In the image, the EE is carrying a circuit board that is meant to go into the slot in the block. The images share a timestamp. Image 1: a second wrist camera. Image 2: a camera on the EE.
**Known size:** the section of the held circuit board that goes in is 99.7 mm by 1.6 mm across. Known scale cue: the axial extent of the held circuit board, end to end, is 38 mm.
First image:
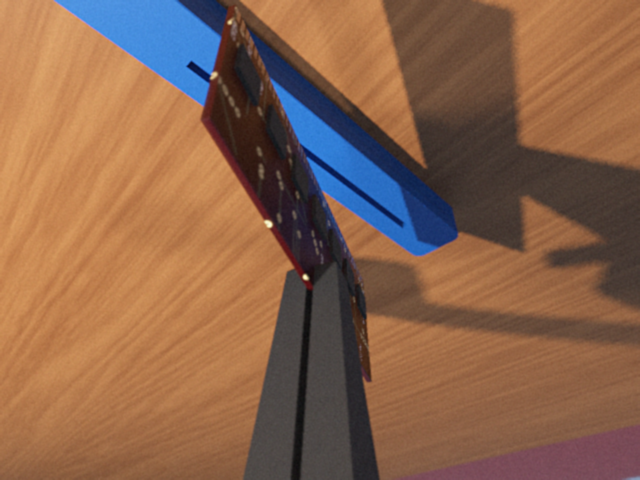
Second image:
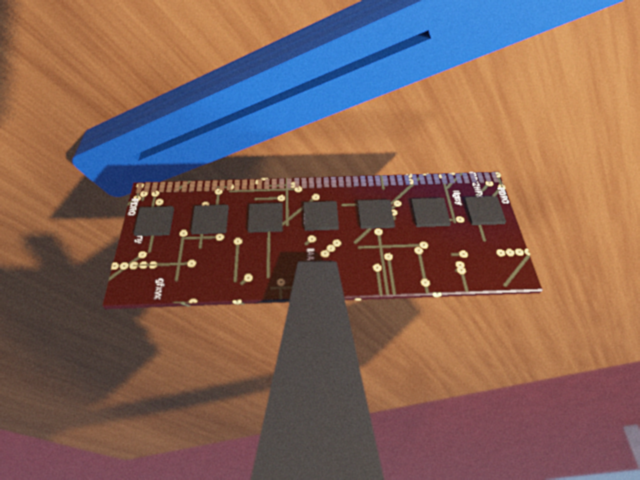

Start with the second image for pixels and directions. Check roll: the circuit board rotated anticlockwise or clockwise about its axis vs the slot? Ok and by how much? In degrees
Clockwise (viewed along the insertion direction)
clockwise, 26°
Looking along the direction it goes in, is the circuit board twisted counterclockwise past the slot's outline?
No.
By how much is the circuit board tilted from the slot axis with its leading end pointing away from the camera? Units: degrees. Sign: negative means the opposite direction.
-1
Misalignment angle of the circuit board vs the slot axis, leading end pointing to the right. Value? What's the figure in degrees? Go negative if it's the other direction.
-2
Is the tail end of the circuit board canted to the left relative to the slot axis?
no
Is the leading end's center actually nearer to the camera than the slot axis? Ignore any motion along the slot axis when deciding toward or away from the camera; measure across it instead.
no
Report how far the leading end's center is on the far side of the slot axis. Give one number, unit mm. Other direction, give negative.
3.5
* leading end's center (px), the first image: (314, 180)
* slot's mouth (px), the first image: (316, 159)
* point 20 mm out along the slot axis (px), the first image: (316, 204)
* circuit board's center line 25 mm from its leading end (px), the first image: (314, 251)
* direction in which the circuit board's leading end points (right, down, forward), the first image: [-0.01, -0.77, 0.64]
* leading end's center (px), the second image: (317, 178)
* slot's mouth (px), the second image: (264, 103)
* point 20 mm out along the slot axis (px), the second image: (259, 149)
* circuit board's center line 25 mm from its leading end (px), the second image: (322, 253)
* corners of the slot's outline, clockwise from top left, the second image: (135, 154), (422, 32), (425, 41), (141, 159)
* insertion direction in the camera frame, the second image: [0.00, -0.80, 0.60]
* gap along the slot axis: 26.3 mm
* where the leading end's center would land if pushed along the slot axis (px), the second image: (317, 117)
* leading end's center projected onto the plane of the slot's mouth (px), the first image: (314, 119)
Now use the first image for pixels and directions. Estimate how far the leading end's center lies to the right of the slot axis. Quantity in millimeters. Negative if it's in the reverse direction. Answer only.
-0.6
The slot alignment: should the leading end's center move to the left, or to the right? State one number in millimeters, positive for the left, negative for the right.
-0.6
